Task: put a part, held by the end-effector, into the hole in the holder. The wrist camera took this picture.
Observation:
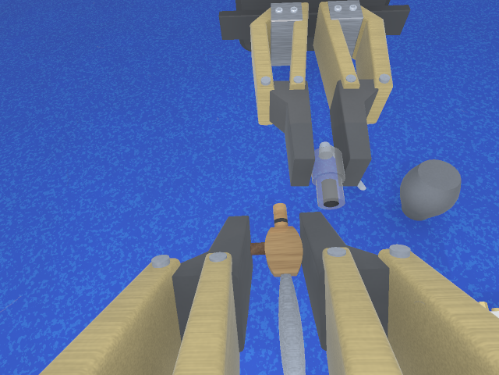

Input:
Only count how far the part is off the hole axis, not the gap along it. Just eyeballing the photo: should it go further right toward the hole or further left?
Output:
It should go further right.
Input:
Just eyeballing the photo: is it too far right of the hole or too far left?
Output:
It's too far left.
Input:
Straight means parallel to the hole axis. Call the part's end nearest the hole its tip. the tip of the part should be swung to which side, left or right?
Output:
right
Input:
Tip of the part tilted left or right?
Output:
Left
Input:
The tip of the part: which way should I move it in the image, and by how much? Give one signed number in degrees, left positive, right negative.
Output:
-3.6°
